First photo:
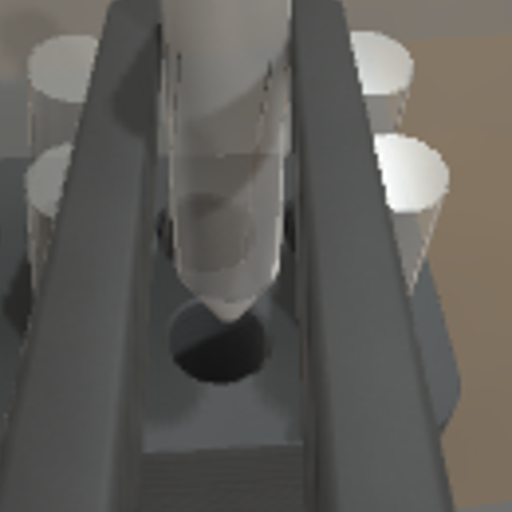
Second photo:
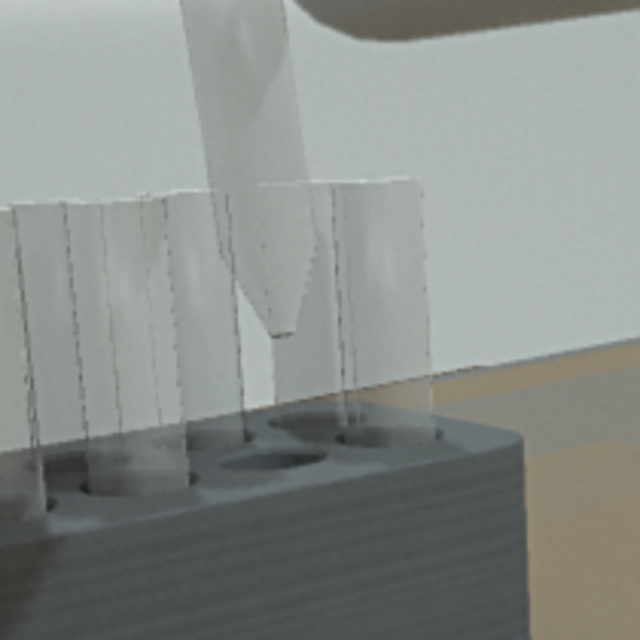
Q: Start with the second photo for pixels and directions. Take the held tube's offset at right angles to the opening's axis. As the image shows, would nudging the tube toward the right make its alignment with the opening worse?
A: Yes

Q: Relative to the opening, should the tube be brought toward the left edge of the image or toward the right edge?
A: It should be brought toward the left edge.

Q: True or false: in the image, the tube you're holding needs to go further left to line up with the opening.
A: True

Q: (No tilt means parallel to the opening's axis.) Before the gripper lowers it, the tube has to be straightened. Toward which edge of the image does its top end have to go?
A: Right

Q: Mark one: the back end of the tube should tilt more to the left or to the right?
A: right

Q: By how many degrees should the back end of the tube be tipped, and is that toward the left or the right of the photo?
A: 4.7°, toward the right.

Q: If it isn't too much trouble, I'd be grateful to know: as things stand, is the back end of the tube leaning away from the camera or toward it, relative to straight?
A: Toward

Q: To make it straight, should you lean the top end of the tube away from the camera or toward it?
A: away

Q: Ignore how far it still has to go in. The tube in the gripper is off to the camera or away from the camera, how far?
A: To the camera, 7.4 mm.
